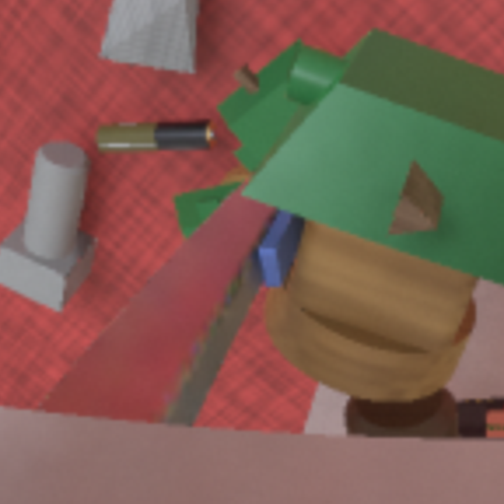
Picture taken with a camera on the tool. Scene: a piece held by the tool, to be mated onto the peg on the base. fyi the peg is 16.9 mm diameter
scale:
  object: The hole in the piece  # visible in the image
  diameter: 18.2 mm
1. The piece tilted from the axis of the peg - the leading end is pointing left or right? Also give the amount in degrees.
Left, 21.4°

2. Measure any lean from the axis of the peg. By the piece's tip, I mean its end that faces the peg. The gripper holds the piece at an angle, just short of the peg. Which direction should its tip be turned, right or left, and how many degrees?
Right, 21.4 degrees

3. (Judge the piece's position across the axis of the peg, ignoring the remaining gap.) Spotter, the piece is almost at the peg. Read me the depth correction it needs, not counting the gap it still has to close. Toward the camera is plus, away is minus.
+2.5 mm

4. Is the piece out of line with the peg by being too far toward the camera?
No

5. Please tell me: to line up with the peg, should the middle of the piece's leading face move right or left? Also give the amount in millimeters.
Right, 4.1 mm

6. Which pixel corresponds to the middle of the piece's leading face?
(361, 332)

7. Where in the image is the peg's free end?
(399, 399)

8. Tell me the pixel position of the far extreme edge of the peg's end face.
(394, 372)

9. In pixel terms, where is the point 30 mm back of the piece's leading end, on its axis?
(426, 150)

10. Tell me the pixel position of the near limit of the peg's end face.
(403, 428)

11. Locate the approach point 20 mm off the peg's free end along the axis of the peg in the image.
(386, 286)

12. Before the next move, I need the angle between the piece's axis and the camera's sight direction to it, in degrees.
53.8°

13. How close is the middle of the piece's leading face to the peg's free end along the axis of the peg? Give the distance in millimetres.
11.0 mm

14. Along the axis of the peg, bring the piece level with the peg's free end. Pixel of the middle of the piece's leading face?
(369, 392)

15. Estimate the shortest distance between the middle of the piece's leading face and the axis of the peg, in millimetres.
4.9 mm
